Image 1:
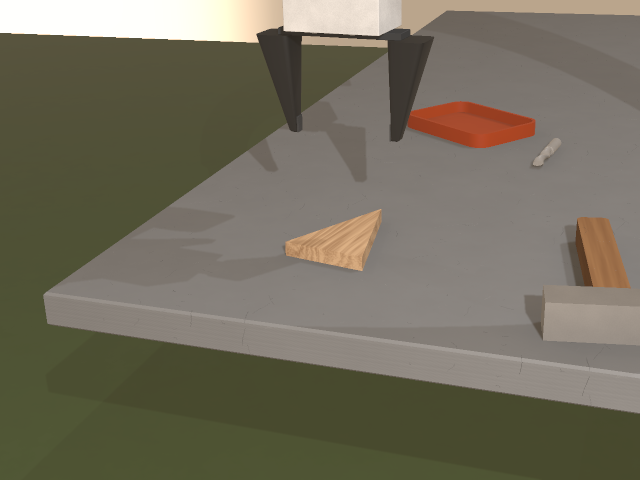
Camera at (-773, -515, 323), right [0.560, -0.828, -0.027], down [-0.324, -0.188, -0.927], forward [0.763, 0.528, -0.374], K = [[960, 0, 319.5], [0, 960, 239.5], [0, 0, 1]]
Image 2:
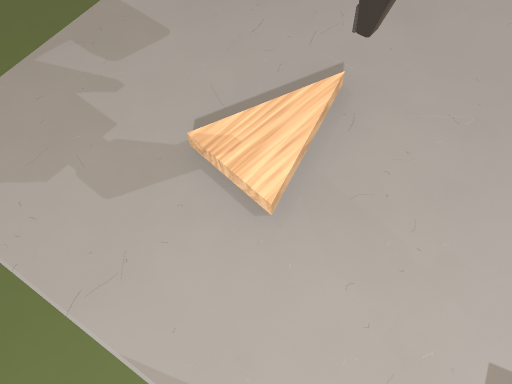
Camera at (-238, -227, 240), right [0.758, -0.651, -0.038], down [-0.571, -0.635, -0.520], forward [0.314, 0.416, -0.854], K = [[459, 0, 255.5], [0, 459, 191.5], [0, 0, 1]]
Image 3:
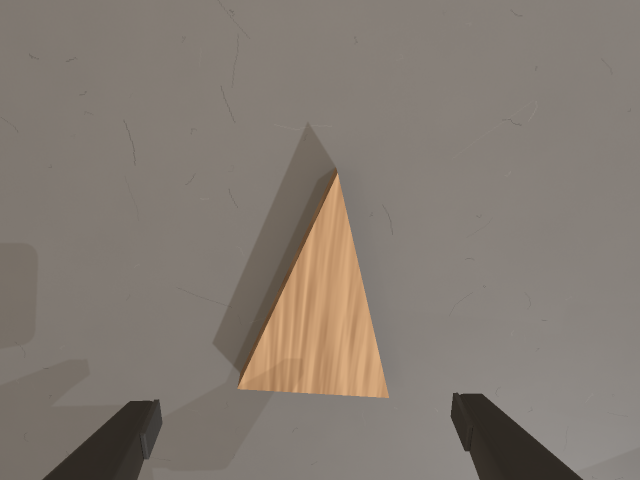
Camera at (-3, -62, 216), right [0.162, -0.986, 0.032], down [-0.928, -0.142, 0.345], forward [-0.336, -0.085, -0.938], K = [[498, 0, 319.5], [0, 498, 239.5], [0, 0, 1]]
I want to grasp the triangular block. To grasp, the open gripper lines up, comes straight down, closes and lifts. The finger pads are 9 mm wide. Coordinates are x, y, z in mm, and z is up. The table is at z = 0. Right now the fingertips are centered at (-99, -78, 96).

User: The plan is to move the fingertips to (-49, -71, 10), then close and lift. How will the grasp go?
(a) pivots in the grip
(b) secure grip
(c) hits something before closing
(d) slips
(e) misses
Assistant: b

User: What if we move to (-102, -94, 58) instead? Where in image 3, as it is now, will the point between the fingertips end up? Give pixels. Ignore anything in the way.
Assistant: (347, 350)

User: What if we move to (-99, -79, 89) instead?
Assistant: (309, 392)
